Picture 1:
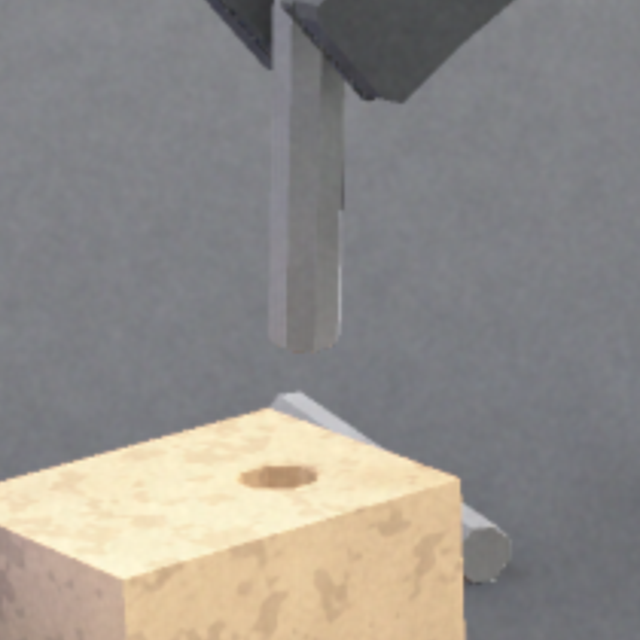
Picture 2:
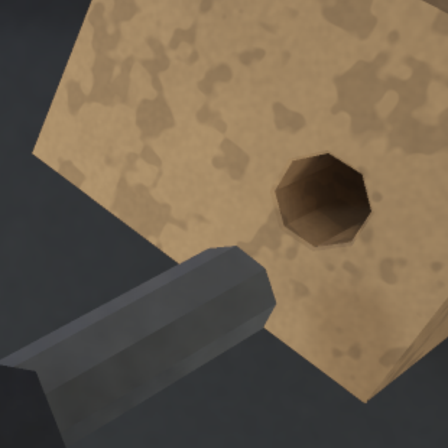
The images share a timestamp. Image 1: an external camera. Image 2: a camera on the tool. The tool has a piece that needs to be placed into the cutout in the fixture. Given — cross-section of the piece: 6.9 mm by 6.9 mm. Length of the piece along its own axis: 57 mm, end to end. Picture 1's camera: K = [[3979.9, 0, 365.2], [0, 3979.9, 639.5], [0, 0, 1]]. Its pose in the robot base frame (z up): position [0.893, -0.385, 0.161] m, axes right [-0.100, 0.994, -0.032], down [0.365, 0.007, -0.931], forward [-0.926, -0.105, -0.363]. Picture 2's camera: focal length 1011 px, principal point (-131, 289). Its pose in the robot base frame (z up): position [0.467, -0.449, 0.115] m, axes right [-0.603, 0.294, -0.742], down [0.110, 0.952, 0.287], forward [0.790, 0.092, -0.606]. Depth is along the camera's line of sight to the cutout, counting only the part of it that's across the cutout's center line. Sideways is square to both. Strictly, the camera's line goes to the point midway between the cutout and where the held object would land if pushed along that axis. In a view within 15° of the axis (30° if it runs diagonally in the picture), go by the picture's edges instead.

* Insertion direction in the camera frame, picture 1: [0.03, 0.93, 0.36]
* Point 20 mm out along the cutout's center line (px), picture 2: (195, 264)
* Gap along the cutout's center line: 14.9 mm
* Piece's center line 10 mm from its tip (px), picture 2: (149, 336)
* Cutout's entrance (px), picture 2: (319, 201)
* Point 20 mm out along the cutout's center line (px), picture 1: (270, 286)
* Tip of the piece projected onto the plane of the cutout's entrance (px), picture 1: (309, 477)
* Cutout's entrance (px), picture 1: (277, 475)
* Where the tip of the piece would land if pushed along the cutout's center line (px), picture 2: (325, 238)
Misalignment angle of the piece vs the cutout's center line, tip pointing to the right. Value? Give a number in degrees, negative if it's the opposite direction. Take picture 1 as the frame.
-3
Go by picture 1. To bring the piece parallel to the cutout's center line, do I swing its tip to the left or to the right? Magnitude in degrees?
3 deg right
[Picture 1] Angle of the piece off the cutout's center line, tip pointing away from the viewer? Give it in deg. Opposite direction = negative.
11
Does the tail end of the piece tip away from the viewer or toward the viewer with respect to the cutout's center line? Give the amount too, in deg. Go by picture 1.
11 deg toward
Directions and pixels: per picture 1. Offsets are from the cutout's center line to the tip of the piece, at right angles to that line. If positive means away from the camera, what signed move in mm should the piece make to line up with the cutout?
+0.8 mm
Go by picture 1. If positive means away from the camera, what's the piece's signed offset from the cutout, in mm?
-0.8 mm
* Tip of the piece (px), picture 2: (237, 286)
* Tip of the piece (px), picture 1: (304, 336)
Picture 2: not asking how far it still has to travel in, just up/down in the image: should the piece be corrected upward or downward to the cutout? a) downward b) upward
b
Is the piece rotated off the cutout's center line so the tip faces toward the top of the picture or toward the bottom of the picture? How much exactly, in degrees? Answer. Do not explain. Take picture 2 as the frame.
1 deg up
